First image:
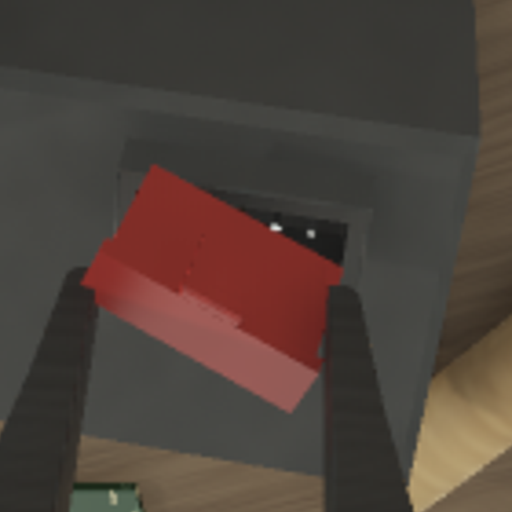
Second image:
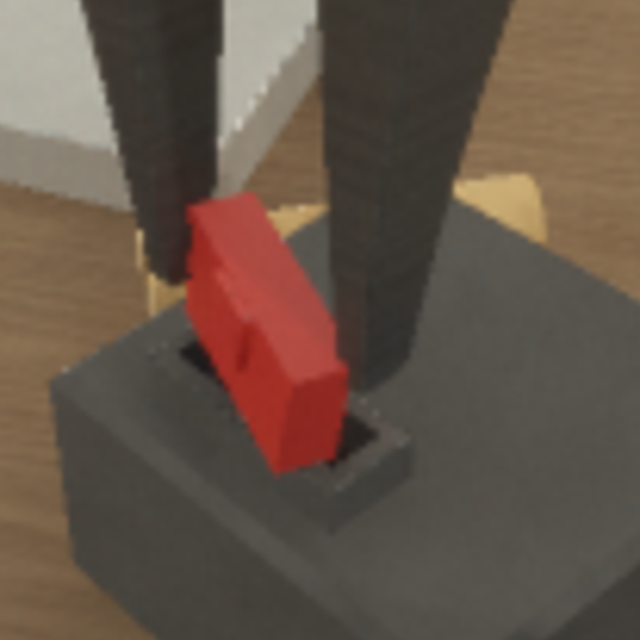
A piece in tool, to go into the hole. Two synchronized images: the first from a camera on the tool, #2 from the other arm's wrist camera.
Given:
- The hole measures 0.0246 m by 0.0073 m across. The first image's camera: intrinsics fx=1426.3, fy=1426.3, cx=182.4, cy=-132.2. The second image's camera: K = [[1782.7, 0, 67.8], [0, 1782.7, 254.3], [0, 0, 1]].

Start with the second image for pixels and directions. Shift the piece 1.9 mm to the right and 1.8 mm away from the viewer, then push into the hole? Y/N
No. Tilt the piece's rear end 7 degrees to the left and 6 degrees away from the viewer, pivoting on its leading end. Turn it 18 degrees anticlockwise, as seen from its rear end. Then make that move, and slide it straight in.
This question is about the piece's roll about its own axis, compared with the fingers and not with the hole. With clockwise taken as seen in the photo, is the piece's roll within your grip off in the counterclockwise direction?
No
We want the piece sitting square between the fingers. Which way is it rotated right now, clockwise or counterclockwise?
Right now it's rotated clockwise, by 21°.
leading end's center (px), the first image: (237, 232)
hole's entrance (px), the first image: (238, 231)
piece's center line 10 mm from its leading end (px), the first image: (211, 294)
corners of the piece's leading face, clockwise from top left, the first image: (154, 161), (344, 267), (319, 303), (133, 200)
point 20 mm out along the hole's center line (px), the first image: (216, 362)
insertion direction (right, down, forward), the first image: [0.15, -0.45, 0.88]
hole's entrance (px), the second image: (275, 392)
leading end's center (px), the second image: (256, 382)
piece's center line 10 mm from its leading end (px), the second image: (266, 319)
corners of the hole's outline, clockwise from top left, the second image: (175, 352), (224, 322), (381, 434), (331, 469)
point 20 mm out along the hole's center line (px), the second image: (270, 250)
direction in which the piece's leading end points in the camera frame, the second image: [-0.02, 0.70, 0.72]
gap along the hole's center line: 3.3 mm
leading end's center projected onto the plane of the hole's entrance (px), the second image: (257, 404)
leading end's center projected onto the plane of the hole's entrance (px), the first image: (240, 213)
